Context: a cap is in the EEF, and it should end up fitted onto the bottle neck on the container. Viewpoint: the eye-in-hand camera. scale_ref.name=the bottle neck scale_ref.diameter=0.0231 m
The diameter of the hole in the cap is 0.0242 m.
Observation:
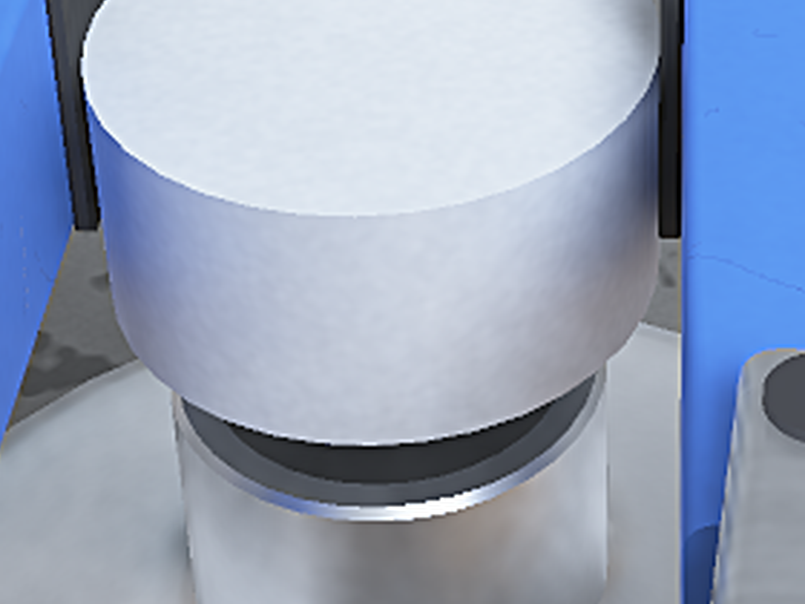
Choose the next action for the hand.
It's lined up and straight, so push it straight on.
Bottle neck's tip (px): (389, 358)
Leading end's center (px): (387, 261)
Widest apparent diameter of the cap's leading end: 546 px
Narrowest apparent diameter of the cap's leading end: 344 px
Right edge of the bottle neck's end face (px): (596, 342)
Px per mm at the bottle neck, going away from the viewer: 12.5
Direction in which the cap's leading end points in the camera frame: [0.00, 0.84, 0.54]
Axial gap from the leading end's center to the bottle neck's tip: 0.7 cm
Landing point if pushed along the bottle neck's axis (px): (393, 360)
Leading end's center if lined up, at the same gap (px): (382, 259)
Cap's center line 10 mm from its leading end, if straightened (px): (377, 104)
